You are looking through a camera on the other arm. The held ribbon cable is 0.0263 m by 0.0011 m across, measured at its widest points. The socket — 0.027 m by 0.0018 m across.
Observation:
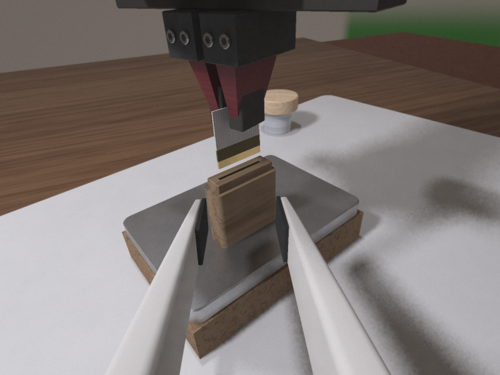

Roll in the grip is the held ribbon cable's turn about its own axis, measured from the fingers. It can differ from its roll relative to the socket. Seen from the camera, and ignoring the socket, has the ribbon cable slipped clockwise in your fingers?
Yes
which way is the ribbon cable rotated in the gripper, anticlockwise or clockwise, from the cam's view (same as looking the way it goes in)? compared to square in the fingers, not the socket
clockwise
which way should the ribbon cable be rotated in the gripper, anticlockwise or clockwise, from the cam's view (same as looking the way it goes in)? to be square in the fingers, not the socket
anticlockwise
